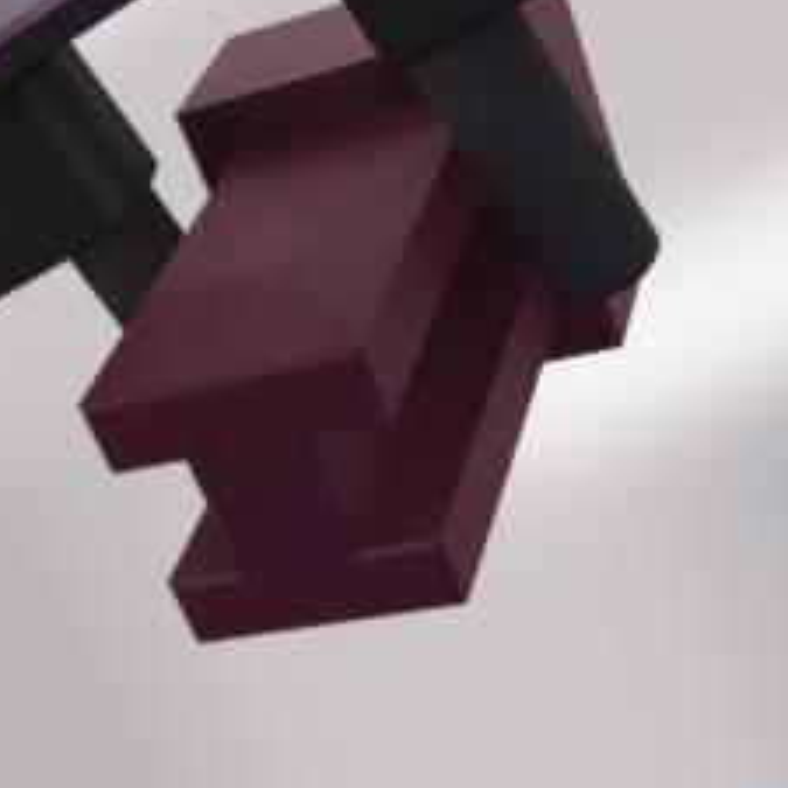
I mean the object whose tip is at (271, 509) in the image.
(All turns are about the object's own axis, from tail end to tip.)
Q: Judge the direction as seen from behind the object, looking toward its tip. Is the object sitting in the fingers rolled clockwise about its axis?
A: No
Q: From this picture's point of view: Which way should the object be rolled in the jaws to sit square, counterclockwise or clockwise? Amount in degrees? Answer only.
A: 13° counterclockwise
